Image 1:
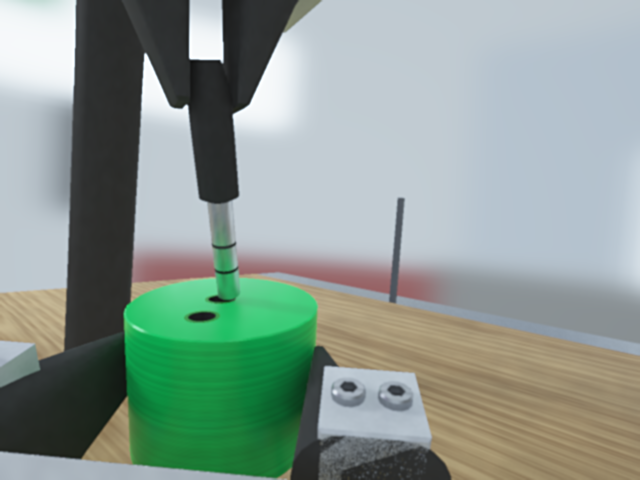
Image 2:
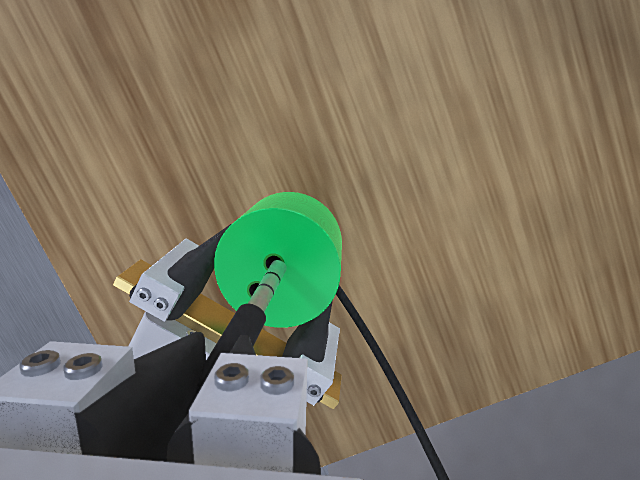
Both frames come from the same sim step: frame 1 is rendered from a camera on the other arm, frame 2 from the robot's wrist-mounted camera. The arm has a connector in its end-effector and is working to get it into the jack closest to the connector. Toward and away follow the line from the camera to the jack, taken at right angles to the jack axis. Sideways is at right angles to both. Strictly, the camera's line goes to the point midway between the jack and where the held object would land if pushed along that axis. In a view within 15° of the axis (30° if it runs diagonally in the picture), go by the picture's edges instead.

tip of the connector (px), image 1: (229, 296)
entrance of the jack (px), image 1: (220, 298)
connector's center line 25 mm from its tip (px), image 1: (221, 214)
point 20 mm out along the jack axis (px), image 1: (220, 229)
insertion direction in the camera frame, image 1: [-0.05, 0.98, 0.17]
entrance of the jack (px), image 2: (273, 263)
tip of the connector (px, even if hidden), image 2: (279, 265)
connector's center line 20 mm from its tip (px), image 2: (262, 296)
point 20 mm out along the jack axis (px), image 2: (263, 283)
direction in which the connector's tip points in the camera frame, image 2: [0.22, -0.49, 0.84]
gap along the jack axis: 1 mm
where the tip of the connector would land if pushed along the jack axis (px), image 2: (279, 265)
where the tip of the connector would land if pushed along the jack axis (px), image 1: (229, 298)

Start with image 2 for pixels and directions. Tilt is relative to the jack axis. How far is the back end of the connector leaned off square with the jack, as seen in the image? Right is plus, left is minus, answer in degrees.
-1.6°

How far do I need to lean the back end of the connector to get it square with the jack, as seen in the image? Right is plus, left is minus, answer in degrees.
1.6°

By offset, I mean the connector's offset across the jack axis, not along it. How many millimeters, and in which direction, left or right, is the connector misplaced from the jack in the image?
2 mm, right

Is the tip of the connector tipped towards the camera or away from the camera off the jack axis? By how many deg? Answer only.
15.9 deg towards

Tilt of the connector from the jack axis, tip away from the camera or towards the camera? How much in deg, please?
15.9 deg towards
